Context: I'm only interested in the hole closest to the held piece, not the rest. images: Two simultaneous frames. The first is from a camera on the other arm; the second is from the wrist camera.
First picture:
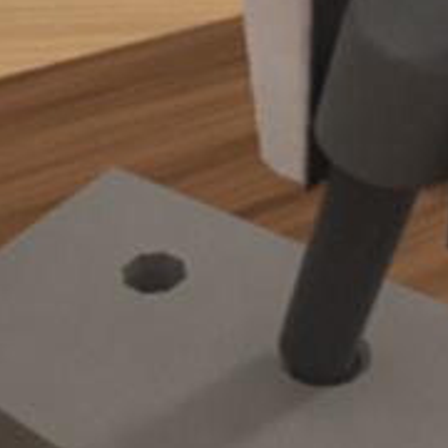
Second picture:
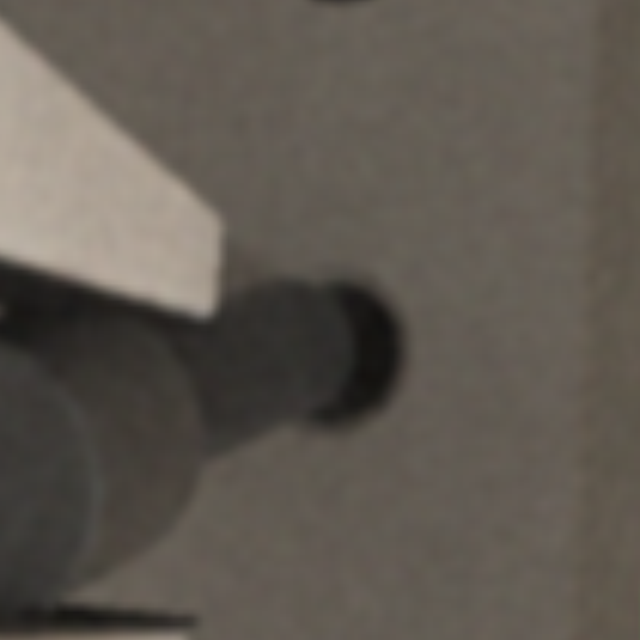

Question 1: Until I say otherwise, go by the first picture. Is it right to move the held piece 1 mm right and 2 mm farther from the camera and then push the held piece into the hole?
No. Tilt the held piece's rear end 11° left and 7° farther from the camera, pivoting on its tip. Then make that move, and slide it straight in.
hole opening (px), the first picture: (323, 354)
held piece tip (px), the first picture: (315, 346)
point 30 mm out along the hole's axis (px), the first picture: (329, 172)
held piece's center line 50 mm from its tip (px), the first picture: (425, 36)
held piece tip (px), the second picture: (285, 346)
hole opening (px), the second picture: (326, 349)
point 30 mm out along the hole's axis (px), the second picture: (172, 306)
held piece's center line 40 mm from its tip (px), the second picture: (54, 443)
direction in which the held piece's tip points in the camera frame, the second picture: [0.46, -0.16, 0.87]
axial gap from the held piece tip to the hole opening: 3 mm
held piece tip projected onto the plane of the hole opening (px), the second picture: (299, 349)
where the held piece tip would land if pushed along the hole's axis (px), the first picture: (315, 362)
